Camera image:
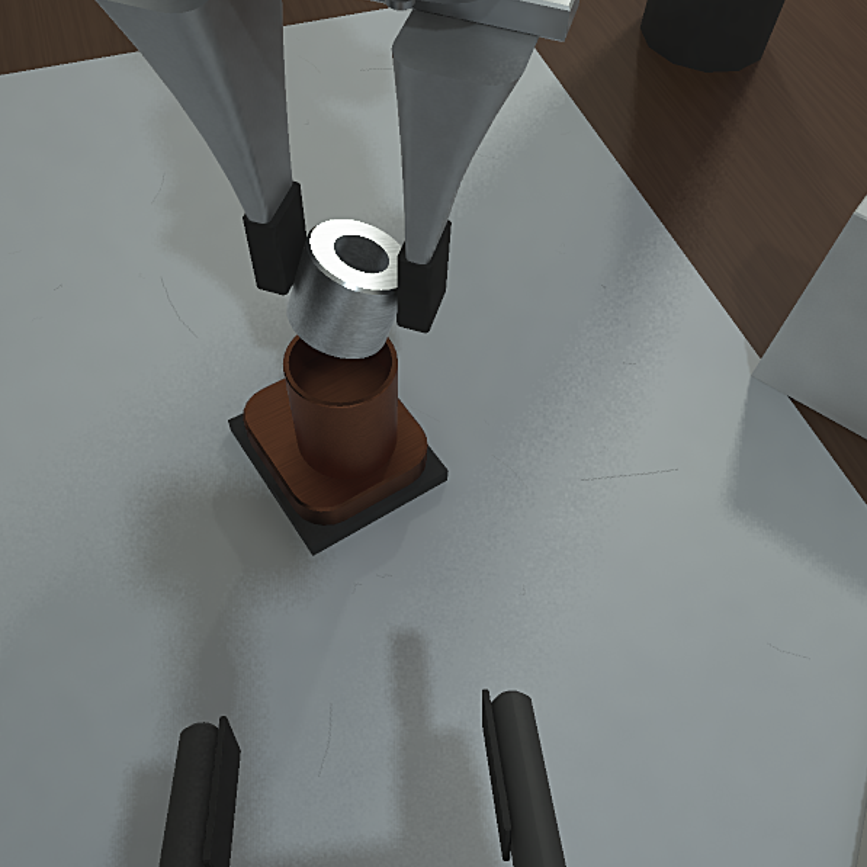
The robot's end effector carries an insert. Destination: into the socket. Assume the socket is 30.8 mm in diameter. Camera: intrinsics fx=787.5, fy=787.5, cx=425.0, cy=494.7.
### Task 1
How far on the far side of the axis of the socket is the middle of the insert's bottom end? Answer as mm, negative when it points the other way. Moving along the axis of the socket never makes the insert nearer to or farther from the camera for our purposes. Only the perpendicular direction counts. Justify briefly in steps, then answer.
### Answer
Lower end at (337, 321), socket at (340, 360)
Gap along the axis ≈ 15.8 mm
Pushed straight in, it lands at (340, 357)
Its miss has a component of 3.6 px away from the camera
Scale that way ≈ 2.63 px/mm
Offset = 3.6 / 2.63 = 1.4 mm
=> 1.4

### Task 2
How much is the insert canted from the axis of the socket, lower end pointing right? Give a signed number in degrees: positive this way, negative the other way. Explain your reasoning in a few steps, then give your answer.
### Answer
Lower end at (337, 321)
20 mm back along its center line: (357, 264)
If it were straight, that would be at (332, 268)
The difference has a component of 25.2 px right
At about 3.84 px/mm, that's 25.2 / 3.84 = 6.6 mm
Its rear end leans asin(6.6 / 20) = 19° that way, so its lower end points left
=> -19

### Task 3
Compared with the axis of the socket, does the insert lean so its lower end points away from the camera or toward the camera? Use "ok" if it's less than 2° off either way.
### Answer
toward
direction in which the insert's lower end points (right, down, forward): [-0.35, 0.57, 0.74]
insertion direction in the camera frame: [-0.04, 0.49, 0.87]
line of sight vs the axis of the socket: 39°
